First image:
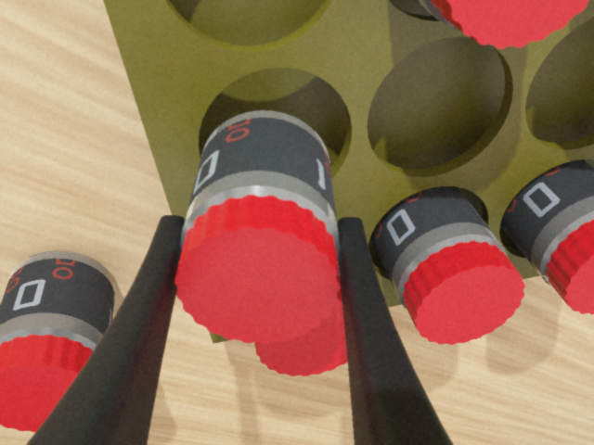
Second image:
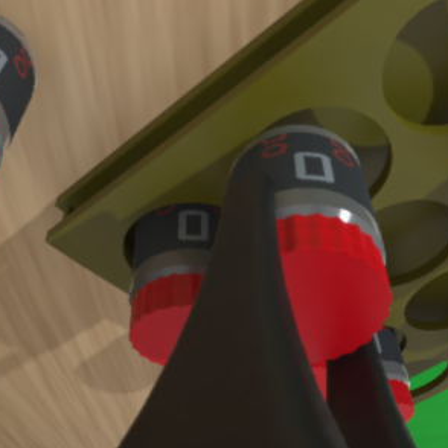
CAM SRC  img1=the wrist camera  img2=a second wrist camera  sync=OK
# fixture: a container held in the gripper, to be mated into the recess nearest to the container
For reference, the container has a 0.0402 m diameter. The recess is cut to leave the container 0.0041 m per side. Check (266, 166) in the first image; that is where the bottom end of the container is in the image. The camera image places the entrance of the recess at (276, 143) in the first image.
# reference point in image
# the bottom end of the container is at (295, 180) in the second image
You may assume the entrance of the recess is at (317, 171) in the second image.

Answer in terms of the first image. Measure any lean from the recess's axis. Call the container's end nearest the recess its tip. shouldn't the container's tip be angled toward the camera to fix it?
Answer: yes

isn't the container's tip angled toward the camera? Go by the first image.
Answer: no

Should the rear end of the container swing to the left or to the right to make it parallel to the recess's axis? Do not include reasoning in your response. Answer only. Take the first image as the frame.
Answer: right

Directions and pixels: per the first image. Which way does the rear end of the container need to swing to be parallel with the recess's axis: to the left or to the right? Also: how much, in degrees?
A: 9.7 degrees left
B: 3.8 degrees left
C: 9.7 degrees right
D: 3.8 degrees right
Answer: C

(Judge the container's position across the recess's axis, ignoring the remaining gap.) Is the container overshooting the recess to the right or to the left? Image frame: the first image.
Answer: left

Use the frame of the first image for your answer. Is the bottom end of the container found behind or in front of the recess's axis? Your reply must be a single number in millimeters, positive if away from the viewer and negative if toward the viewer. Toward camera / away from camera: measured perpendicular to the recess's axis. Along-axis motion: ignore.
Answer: 5.2

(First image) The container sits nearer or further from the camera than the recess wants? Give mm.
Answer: Further, 5.2 mm.

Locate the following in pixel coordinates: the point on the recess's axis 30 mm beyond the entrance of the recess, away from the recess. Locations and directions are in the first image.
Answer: (294, 197)

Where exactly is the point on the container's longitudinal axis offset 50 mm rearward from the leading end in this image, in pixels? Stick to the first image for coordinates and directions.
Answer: (258, 276)

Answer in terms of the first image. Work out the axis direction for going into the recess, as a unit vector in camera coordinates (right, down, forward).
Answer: [-0.18, -0.63, 0.76]

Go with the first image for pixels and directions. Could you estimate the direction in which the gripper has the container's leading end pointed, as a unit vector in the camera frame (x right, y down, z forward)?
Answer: [0.00, -0.63, 0.78]

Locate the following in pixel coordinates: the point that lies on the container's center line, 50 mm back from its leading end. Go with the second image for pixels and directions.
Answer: (305, 297)

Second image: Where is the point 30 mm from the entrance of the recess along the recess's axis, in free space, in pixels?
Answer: (336, 242)

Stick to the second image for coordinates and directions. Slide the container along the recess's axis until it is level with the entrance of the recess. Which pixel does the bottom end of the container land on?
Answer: (293, 173)

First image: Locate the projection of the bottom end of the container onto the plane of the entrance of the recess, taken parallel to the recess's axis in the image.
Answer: (264, 161)
